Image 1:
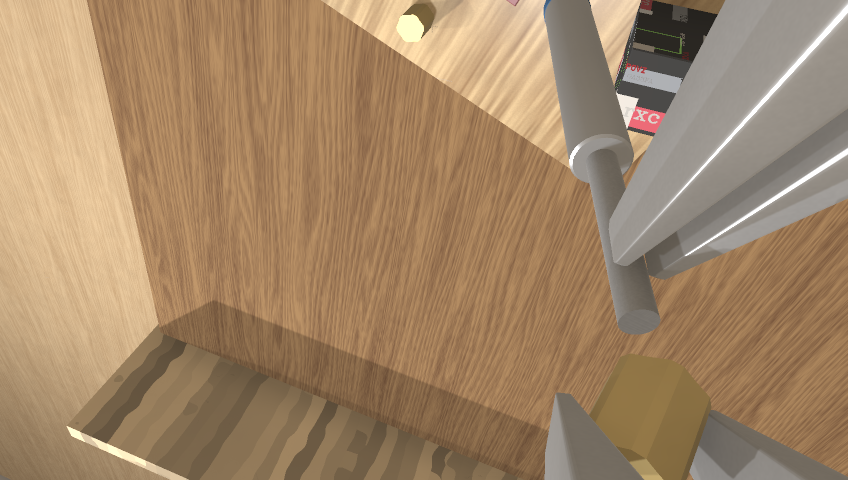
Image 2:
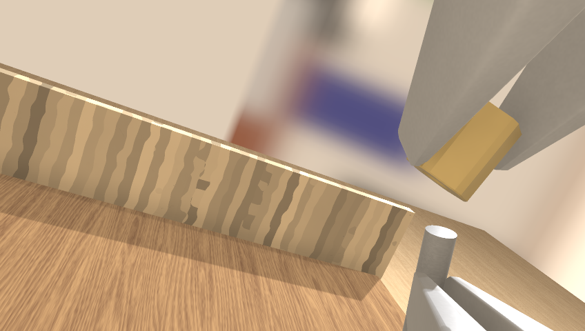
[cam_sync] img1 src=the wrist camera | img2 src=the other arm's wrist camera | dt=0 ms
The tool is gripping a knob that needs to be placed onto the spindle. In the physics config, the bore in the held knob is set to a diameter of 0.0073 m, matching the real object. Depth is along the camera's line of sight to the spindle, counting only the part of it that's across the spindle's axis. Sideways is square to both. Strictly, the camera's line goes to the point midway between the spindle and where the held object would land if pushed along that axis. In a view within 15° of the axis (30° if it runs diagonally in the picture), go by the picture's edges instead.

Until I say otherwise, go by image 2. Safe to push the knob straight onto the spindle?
No. Tilt the knob's tail end 25 deg to the left and 18 deg nearer to the camera, pivoting on its leading end. Shift the knob 4 mm to the right and 1 mm nearer to the camera. Then slide it straight on.
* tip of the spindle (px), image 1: [638, 322]
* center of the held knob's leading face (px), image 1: [657, 391]
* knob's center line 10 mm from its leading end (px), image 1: [637, 436]
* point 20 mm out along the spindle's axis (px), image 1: [663, 430]
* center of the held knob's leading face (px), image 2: [435, 180]
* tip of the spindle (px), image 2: [441, 231]
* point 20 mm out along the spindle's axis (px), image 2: [461, 146]
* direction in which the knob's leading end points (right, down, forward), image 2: [-0.60, 0.80, 0.11]
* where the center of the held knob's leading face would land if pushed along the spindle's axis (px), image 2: [425, 225]
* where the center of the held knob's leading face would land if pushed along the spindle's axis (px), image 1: [644, 334]
